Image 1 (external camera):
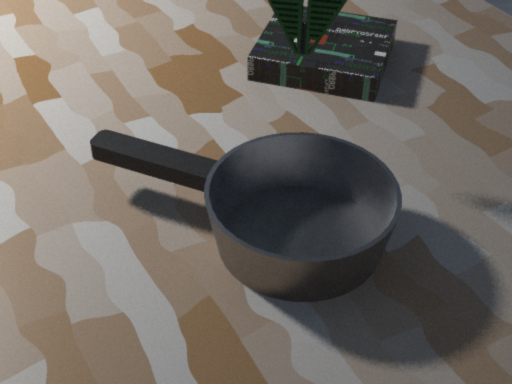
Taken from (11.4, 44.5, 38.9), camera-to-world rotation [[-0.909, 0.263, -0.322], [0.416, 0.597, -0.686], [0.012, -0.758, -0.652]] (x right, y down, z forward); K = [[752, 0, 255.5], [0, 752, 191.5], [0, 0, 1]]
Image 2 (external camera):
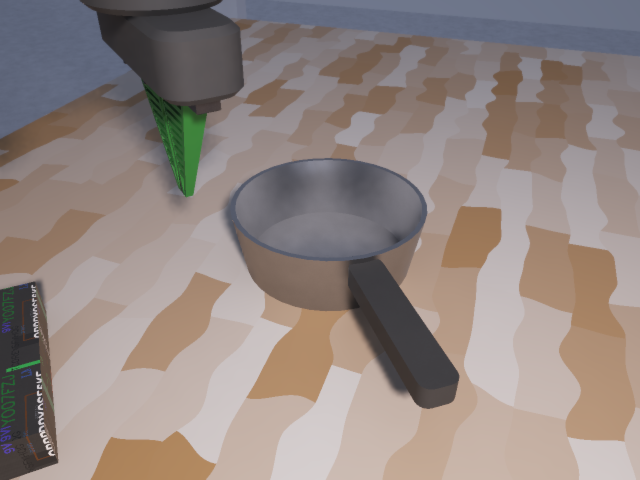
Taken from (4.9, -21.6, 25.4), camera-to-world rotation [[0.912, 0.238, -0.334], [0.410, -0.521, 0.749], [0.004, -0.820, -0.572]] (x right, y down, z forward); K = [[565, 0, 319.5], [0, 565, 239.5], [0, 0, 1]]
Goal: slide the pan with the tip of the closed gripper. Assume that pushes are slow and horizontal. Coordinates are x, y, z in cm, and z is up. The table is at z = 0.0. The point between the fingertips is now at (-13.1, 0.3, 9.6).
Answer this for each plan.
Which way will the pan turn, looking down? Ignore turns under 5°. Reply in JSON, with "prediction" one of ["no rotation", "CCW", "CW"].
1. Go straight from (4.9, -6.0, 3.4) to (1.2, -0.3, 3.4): {"prediction": "no rotation"}
